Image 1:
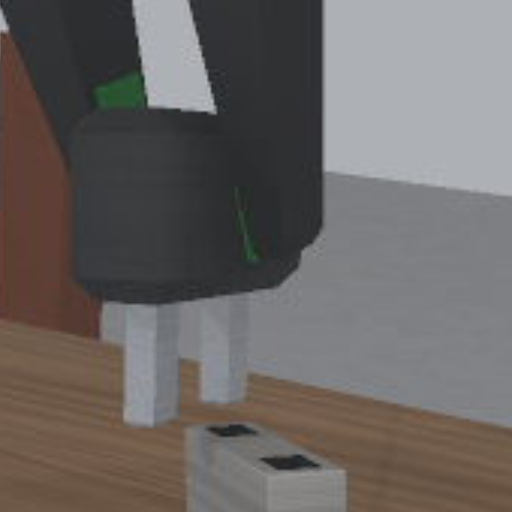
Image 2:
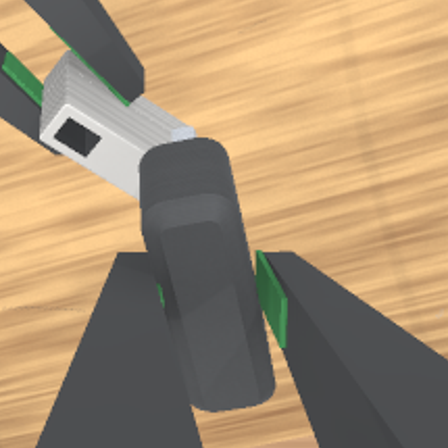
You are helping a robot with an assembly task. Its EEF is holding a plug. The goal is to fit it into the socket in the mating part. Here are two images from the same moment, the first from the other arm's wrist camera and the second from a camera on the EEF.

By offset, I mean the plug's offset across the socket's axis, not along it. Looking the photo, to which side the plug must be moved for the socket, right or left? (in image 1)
Right

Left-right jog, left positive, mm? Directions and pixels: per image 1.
-8.6 mm

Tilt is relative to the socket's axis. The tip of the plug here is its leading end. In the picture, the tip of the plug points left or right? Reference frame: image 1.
left

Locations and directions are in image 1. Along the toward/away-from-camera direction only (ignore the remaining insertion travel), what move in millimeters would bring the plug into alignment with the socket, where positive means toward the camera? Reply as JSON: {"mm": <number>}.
{"mm": 11.1}
